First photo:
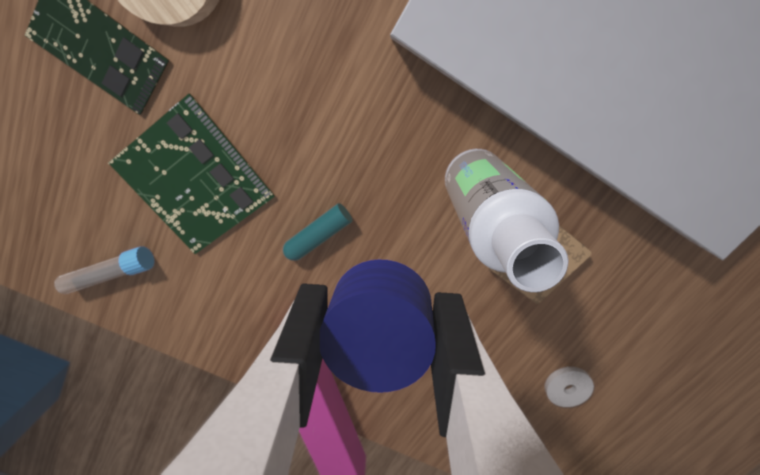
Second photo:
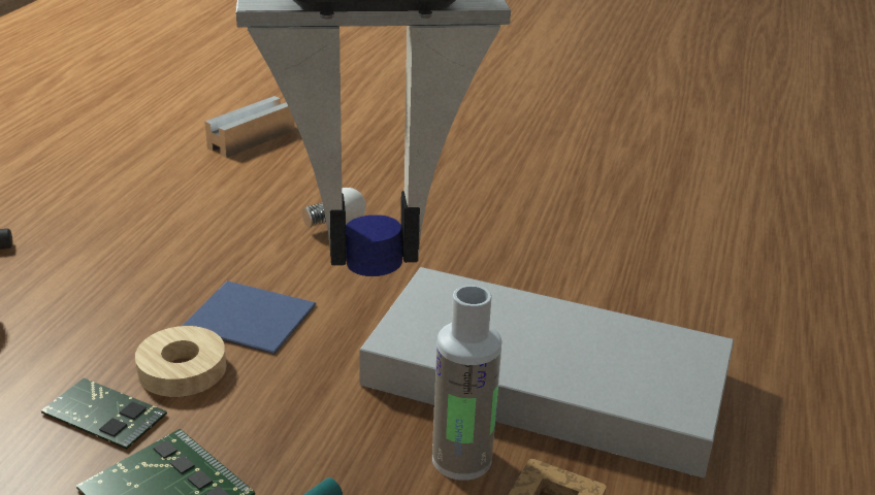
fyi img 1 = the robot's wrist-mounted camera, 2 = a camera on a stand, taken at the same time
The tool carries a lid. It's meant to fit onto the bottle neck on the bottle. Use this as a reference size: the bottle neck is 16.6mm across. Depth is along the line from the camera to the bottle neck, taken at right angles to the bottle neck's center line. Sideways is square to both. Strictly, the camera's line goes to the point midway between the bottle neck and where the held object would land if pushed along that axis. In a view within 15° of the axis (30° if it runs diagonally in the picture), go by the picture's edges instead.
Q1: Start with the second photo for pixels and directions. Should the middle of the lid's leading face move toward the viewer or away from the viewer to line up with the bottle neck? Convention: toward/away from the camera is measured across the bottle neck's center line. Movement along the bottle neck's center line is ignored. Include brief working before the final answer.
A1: The second photo: leading end at (374, 262), bottle neck at (472, 295)
The first photo: leading end at (382, 304), bottle neck at (537, 266)
Let g be the gap along the axis, d the offset away from the second photo's camera, and s the offset to the right in the second photo
s ≈ -41.4 mm
In the second photo it looks 10.7 mm out along the axis: 0.83 g + 0.56 d + 0.03 s = 10.7
In the first photo it looks -11.1 mm out along the axis: 0.53 g - 0.55 d + 0.64 s = -11.1
Solving: g = 20.2 mm, d = -8.6 mm
Final answer: Away
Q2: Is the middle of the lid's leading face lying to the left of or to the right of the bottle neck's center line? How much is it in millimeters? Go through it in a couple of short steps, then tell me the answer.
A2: Leading end at (374, 262), bottle neck at (472, 295)
Gap along the axis ≈ 20.3 mm
Pushed straight on, it lands at (374, 303)
Its miss has a component of 97.5 px to the left
Scale that way ≈ 2.36 px/mm
Offset = 97.5 / 2.36 = 41.3 mm
Final answer: 41.3 mm left
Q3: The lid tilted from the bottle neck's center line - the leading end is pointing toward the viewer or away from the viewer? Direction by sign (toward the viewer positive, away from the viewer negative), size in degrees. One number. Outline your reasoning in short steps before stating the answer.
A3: If it were straight, the lid would be seen about 58° from end-on
It's seen about 60° from end-on
Its tail end leans 60 - 58 = 2° away from the viewer, so its leading end points toward the viewer
Final answer: 2
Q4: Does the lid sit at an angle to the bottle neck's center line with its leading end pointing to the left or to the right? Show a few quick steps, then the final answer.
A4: Leading end at (374, 262)
10 mm back along its center line: (373, 241)
If it were straight, that would be at (374, 241)
The difference has a component of 1.3 px to the left
At about 2.47 px/mm, that's 1.3 / 2.47 = 0.5 mm
Its tail end leans asin(0.5 / 10) = 3° that way, so its leading end points to the right
Final answer: Right
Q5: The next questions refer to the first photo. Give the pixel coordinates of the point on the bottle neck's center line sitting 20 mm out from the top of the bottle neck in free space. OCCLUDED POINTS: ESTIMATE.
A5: (565, 305)
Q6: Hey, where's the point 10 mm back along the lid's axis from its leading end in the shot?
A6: (378, 327)
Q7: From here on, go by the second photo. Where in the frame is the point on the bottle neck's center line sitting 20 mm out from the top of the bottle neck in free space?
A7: (474, 255)
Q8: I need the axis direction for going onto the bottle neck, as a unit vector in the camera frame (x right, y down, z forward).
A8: [-0.03, 0.85, 0.52]
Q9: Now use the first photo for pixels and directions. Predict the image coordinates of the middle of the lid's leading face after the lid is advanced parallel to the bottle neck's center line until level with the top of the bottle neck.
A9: (383, 265)
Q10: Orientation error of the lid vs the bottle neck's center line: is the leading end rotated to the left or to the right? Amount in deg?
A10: 2 degrees right
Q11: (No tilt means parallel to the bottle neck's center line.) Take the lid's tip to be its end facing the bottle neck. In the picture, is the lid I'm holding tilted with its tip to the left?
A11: No
